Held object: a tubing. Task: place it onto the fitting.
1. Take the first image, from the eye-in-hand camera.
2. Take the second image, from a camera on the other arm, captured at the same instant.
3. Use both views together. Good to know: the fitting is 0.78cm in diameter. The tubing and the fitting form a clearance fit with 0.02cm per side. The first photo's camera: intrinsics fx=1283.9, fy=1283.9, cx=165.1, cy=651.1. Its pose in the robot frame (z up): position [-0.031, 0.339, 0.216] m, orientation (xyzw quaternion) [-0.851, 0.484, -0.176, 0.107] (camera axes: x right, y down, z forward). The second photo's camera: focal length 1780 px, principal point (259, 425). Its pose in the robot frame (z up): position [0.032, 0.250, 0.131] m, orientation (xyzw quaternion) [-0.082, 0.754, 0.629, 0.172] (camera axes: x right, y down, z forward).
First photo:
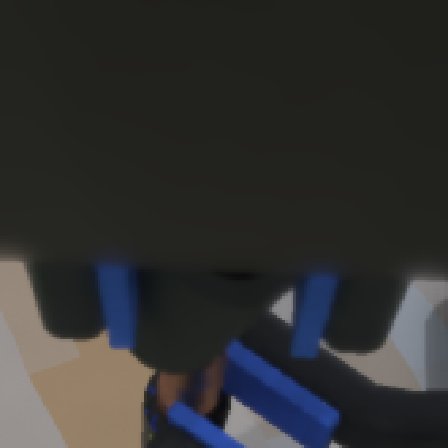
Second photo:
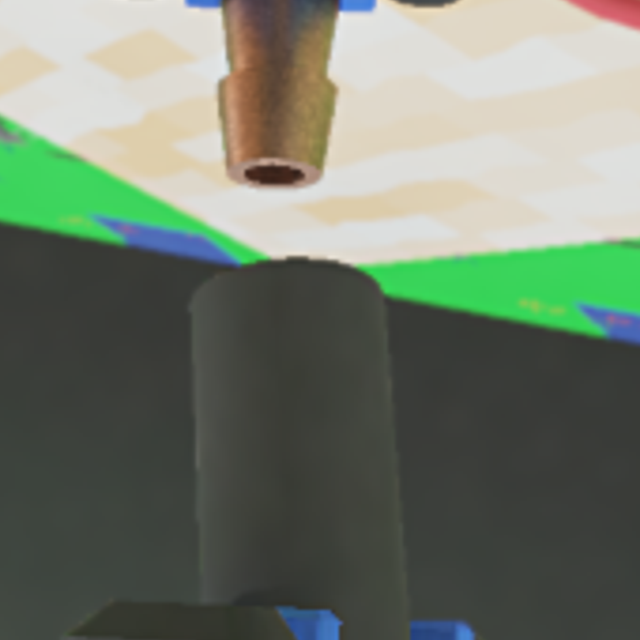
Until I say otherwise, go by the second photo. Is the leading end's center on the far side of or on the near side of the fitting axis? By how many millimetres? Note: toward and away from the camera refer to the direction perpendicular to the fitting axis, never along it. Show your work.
The second photo: leading end at (287, 296), fitting at (274, 175)
The first photo: leading end at (174, 315), fitting at (197, 343)
Let g be the gap along the axis, d the offset away from the second photo's camera, and s the offset to the right in the second photo
s ≈ 1.1 mm
In the second photo it looks 7.6 mm out along the axis: 0.94 g + 0.33 d = 7.6
In the first photo it looks -2.8 mm across the axis (right is positive): -0.9 d - 0.44 s = -2.8
Solving: g = 7.2 mm, d = 2.6 mm
Answer: 2.6 mm to the far side
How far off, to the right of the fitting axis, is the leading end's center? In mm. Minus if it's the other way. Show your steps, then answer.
Leading end at (287, 296), fitting at (274, 175)
Gap along the axis ≈ 7.1 mm
Pushed straight on, it lands at (290, 189)
Its miss has a component of 16.9 px right
Scale that way ≈ 15.83 px/mm
Offset = 16.9 / 15.83 = 1.1 mm
Answer: 1.1
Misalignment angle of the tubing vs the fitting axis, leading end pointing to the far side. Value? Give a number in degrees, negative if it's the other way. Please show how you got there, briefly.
If it were straight, the tubing would be seen about 75° from end-on
It's seen about 66° from end-on
Its tail end leans 75 - 66 = 9° to the near side, so its leading end points to the far side
Answer: 9
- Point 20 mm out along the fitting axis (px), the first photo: (208, 277)
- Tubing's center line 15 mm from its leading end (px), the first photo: (194, 288)
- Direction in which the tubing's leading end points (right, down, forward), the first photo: [-0.11, -0.09, 0.99]
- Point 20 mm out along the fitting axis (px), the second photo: (263, 491)
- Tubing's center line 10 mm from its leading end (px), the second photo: (295, 445)
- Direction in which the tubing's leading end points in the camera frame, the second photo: [-0.05, -0.94, 0.35]
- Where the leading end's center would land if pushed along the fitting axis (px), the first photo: (172, 337)
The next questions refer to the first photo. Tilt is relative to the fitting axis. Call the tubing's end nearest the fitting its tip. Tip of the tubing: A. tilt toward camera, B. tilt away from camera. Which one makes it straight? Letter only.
A
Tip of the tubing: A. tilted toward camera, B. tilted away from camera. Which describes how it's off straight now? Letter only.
B
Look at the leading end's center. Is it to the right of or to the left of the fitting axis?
Left
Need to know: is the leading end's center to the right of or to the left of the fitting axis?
Left
